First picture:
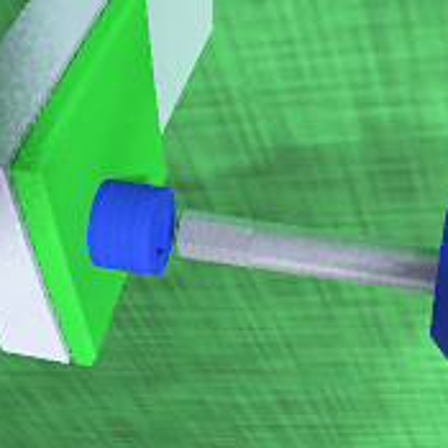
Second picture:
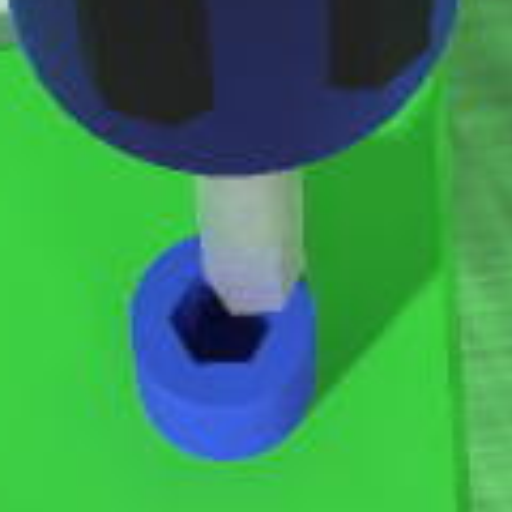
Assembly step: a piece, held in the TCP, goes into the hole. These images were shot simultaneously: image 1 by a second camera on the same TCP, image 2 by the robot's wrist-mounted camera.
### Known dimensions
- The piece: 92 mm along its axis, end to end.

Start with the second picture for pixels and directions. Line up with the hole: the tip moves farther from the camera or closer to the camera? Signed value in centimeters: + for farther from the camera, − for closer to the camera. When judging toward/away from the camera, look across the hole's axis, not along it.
-0.2
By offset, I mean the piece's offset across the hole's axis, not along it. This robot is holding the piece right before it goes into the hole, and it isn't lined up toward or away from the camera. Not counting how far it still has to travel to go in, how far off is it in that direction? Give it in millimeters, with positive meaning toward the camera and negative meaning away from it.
-2 mm
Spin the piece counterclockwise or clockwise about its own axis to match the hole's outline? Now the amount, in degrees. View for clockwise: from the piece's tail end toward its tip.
2° clockwise
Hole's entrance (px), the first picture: [162, 231]
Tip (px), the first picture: [180, 232]
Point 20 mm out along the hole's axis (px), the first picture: [316, 254]
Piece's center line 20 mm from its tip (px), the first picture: [332, 255]
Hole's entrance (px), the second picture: [222, 317]
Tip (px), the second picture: [254, 273]
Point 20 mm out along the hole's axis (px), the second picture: [209, 164]
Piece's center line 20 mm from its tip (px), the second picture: [244, 118]
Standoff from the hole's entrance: 0.2 cm
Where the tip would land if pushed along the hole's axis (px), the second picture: [255, 285]
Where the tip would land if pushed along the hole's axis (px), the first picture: [168, 230]
